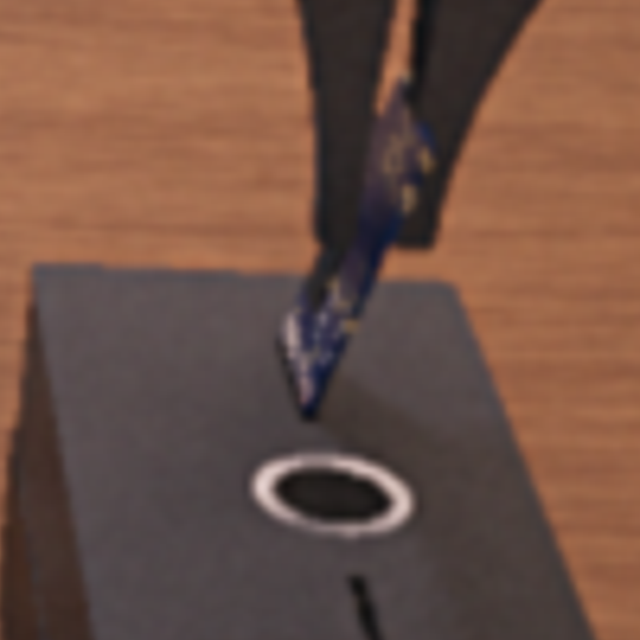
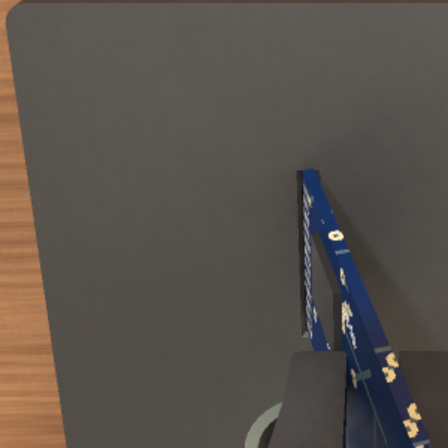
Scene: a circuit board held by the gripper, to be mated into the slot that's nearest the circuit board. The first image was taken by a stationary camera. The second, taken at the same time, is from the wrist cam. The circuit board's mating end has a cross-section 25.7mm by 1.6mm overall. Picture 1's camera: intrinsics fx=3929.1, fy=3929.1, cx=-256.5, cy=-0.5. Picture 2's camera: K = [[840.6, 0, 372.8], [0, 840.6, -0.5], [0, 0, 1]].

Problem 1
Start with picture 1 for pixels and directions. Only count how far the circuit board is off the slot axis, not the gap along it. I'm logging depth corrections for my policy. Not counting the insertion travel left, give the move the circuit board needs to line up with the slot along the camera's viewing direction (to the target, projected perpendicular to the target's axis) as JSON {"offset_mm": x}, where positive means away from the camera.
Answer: {"offset_mm": -1.4}
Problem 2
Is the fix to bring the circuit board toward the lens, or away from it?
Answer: Toward the lens, 1.4 mm.
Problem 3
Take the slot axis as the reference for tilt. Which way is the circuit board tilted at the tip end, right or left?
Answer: Left
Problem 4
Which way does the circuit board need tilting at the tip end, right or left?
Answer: Right
